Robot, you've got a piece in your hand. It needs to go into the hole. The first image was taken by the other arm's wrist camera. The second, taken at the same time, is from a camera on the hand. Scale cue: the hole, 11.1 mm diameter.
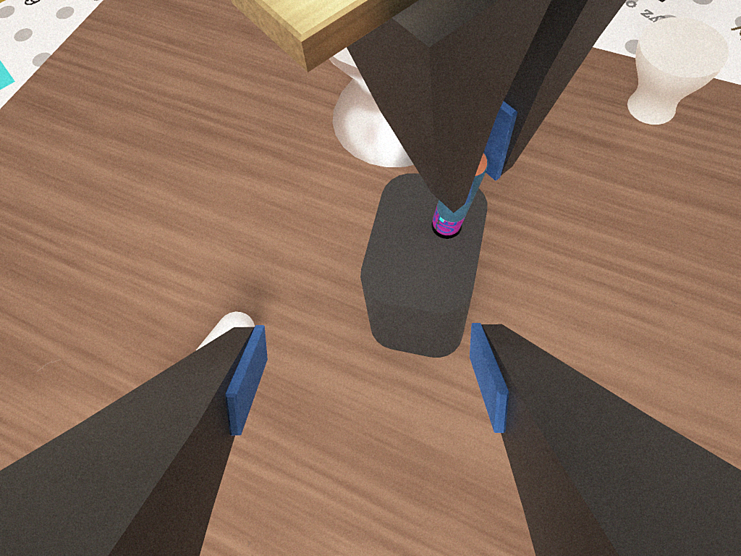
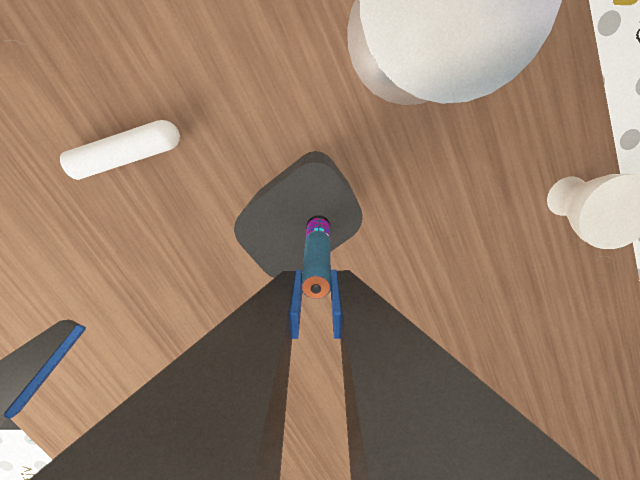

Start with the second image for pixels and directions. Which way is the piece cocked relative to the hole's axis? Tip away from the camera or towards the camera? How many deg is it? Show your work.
If it were straight, the piece would be seen about 18° from end-on
It's seen about 28° from end-on
Its back end leans 28 - 18 = 10° away from the camera, so its tip points towards the camera
=> Towards, 10°
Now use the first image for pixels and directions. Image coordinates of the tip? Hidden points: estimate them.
(446, 222)
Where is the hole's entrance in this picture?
(446, 225)
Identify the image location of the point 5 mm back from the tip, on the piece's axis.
(449, 216)
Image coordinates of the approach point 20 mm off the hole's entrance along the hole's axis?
(449, 194)
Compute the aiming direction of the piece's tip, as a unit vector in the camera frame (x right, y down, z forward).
[-0.03, 0.30, 0.95]
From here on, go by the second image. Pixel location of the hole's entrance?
(318, 226)
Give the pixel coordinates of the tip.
(318, 228)
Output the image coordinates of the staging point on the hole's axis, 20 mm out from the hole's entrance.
(318, 241)
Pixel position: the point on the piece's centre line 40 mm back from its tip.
(316, 280)
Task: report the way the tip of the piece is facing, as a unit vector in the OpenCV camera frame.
[0.02, -0.50, 0.87]
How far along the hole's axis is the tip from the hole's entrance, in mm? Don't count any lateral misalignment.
2.2 mm
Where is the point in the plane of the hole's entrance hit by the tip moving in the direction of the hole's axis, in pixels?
(318, 226)
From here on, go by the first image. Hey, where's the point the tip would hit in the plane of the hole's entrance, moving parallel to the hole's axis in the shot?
(446, 225)
